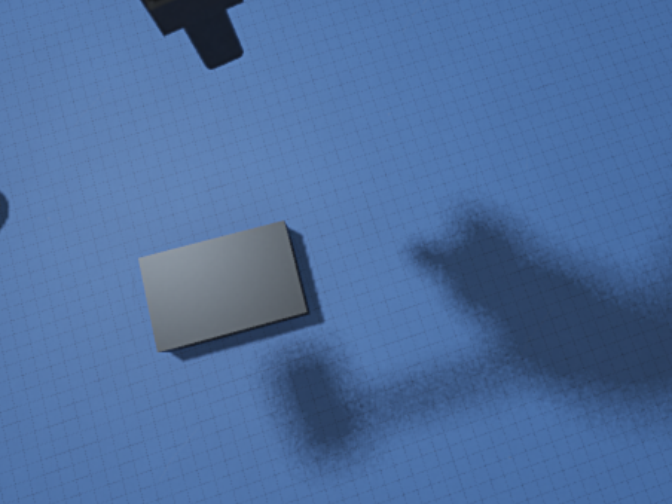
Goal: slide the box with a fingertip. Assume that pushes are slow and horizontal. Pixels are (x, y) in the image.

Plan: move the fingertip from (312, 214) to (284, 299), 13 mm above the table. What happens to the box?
It slides, and turns clockwise by about 20° (seen from above).
